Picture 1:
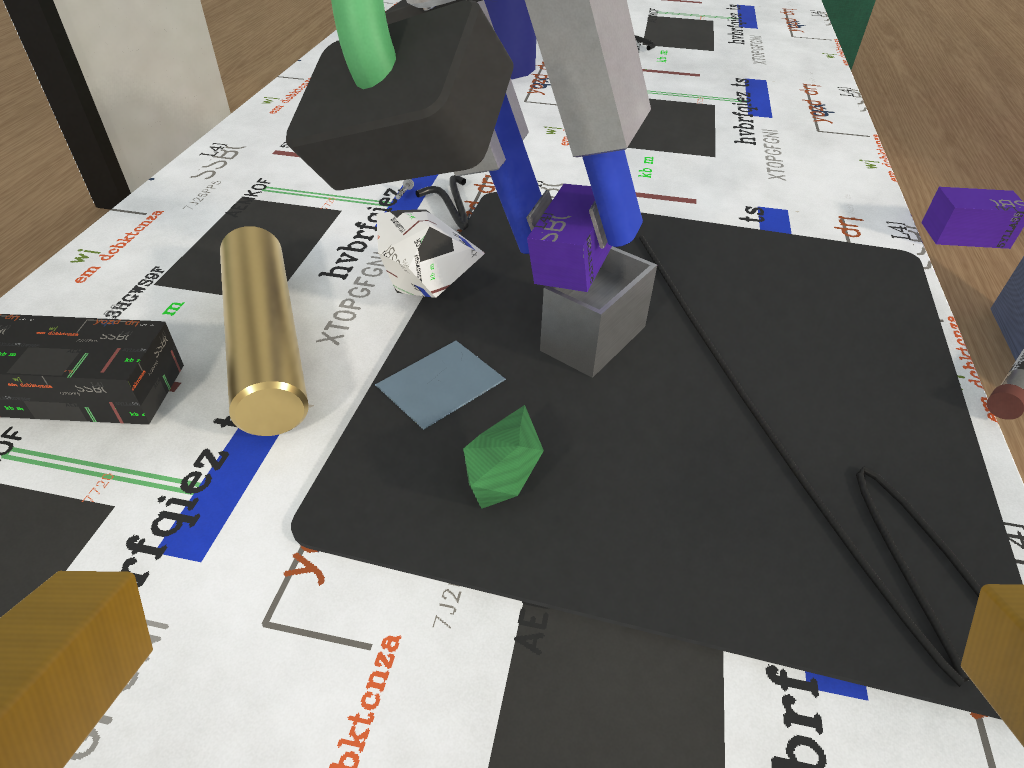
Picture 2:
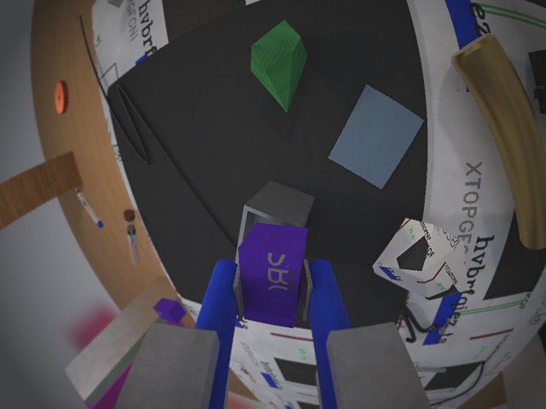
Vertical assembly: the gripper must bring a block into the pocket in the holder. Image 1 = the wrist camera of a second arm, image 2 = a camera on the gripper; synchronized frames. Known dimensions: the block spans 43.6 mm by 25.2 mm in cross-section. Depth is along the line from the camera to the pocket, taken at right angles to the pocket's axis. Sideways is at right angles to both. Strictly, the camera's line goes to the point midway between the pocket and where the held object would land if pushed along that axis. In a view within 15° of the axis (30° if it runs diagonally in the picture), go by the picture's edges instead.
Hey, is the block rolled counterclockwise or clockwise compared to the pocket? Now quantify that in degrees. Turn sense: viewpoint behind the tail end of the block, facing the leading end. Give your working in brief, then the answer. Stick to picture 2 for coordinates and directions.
Across its leading end, its midline runs from (256, 258) to (303, 265)
Matched to the pocket, that would run from (257, 254) to (302, 270)
So it's rolled about 14° counterclockwise
Final answer: 14° counterclockwise

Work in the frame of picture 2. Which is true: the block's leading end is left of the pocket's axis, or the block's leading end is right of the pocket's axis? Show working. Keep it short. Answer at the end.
Leading end at (279, 262), pocket at (262, 251)
Gap along the axis ≈ 6.0 mm
Pushed straight in, it lands at (283, 255)
Its miss has a component of 20.5 px right
Scale that way ≈ 1.81 px/mm
Offset = 20.5 / 1.81 = 11.3 mm
Final answer: right

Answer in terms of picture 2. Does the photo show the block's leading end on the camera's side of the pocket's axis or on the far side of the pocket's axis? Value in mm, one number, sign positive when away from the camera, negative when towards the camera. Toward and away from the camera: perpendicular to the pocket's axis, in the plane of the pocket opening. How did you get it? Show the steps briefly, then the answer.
Picture 2: leading end at (279, 262), pocket at (262, 251)
Picture 1: leading end at (577, 258), pocket at (601, 276)
Let g be the gap along the axis, d the offset away from picture 2's camera, and s the offset to the right in picture 2
s ≈ 11.3 mm
In picture 2 it looks -0.1 mm out along the axis: 0.7 g + 0.71 d - 0.05 s = -0.1
In picture 1 it looks -12.2 mm across the axis (right is positive): 0.62 d - 0.78 s = -12.2
Solving: g = 6.2 mm, d = -5.5 mm
Final answer: -5.5

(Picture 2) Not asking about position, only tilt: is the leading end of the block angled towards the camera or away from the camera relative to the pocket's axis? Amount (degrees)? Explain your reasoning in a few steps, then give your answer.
Leading end at (279, 262)
20 mm back along its center line: (271, 286)
If it were straight, that would be at (265, 288)
The difference has a component of 4.1 px towards the camera
At about 1.33 px/mm, that's 4.1 / 1.33 = 3.1 mm
Its tail end leans asin(3.1 / 20) = 9° that way, so its leading end points away from the camera
Final answer: 9° away

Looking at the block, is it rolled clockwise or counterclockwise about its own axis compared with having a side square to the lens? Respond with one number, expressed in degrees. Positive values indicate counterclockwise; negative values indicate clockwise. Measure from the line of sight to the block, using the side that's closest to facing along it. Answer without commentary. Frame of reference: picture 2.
14
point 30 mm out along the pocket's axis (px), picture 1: (609, 218)
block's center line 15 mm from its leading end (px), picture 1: (574, 231)
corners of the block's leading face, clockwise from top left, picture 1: (568, 228), (618, 234), (587, 292), (534, 283)
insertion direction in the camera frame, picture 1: [-0.02, 0.72, 0.69]
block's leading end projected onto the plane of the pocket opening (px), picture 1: (576, 269)
